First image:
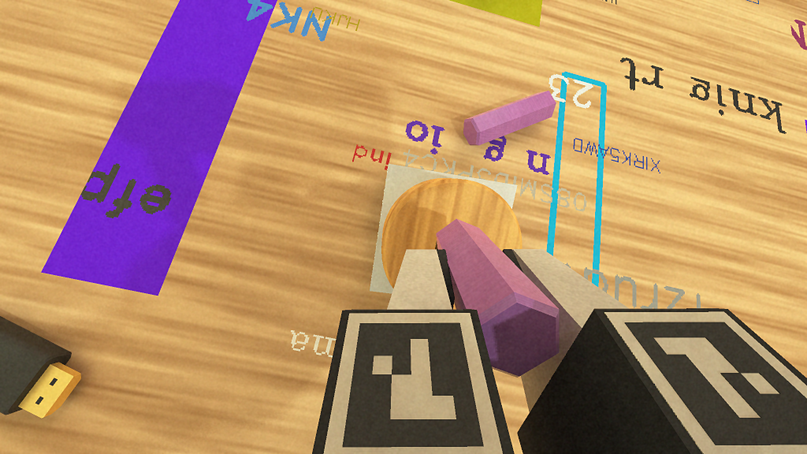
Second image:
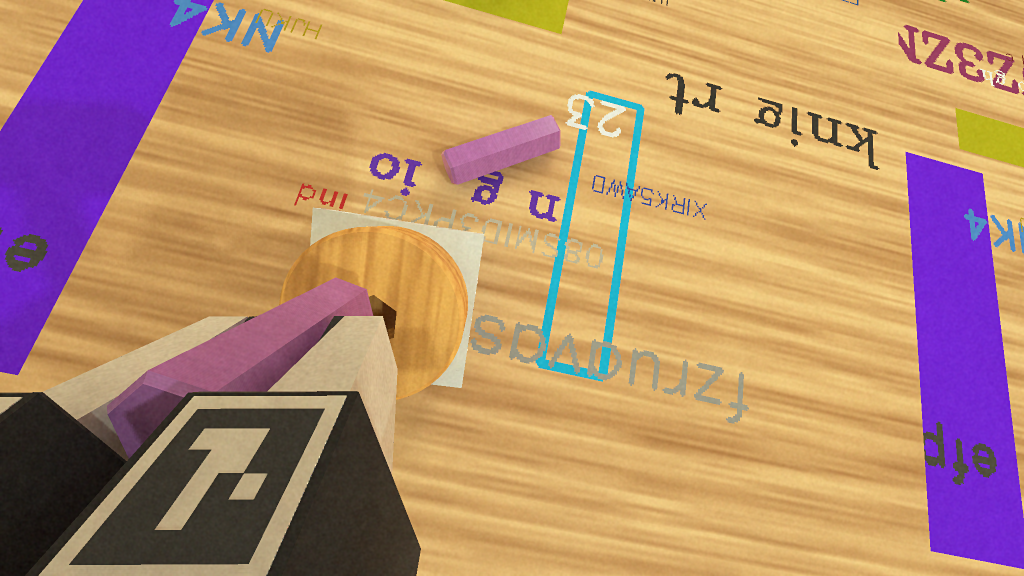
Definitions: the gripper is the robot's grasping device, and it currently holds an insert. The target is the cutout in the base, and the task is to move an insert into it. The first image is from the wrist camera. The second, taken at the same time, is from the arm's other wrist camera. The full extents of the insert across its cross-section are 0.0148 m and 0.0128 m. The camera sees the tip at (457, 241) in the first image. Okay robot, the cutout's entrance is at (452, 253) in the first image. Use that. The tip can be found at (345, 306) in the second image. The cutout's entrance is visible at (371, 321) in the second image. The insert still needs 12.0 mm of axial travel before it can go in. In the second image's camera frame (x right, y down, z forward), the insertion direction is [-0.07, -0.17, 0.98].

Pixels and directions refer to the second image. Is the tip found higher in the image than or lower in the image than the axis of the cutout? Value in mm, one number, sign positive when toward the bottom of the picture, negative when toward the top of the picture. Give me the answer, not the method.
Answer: -7.3
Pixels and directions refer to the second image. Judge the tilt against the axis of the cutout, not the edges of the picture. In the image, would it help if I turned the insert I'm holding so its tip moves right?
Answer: No
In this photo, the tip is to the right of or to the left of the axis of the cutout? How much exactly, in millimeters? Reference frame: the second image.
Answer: Left, 1.6 mm
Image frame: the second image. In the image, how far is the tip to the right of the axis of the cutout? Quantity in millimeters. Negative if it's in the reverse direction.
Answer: -1.6
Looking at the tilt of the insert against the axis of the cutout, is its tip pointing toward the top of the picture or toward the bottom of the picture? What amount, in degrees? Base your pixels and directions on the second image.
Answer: Up, 5 degrees
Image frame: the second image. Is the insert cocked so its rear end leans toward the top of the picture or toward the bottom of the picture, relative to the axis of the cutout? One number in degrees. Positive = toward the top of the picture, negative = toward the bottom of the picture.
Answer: -5
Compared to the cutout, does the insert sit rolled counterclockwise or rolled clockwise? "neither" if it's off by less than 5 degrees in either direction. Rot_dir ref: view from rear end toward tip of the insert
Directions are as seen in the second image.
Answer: Counterclockwise
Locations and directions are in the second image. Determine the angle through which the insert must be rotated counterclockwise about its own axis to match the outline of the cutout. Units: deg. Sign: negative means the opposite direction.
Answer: -17
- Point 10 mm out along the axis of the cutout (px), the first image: (460, 262)
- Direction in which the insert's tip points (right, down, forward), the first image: [0.00, -0.25, 0.97]
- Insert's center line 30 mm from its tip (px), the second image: (259, 366)
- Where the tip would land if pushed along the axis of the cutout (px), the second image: (363, 295)
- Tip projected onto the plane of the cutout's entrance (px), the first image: (448, 233)
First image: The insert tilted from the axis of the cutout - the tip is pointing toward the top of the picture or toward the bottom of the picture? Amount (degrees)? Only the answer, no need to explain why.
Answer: Up, 5 degrees
